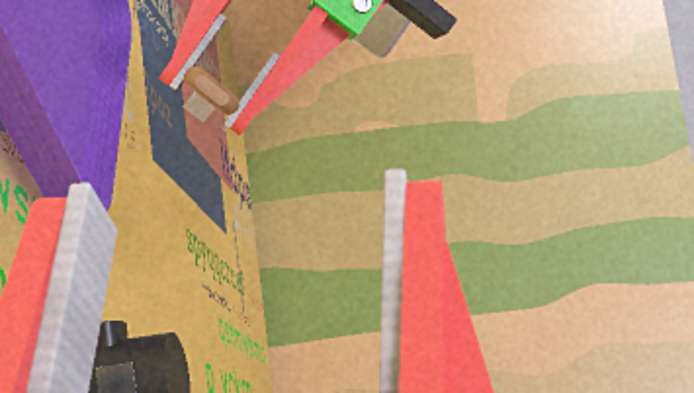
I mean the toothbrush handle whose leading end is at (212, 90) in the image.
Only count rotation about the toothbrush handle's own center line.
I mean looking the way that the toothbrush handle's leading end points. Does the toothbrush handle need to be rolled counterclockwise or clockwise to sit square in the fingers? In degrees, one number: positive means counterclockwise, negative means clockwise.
-3
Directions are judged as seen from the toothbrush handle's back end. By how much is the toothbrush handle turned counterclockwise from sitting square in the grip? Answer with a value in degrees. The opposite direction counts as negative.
+3
